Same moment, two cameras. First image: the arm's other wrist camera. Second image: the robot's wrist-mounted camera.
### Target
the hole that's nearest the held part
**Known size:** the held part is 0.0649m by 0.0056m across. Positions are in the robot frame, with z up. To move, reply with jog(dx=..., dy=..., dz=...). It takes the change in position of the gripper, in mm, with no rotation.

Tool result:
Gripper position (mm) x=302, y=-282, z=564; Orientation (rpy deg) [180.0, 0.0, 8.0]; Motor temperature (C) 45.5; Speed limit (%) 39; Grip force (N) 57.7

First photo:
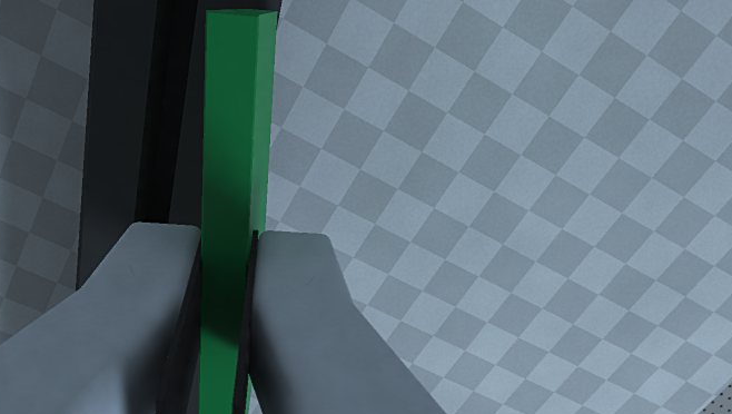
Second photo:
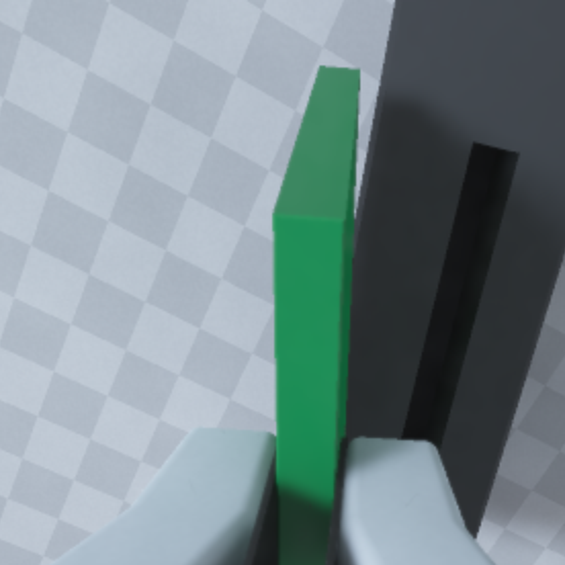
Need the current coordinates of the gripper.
x=302, y=-282, z=564
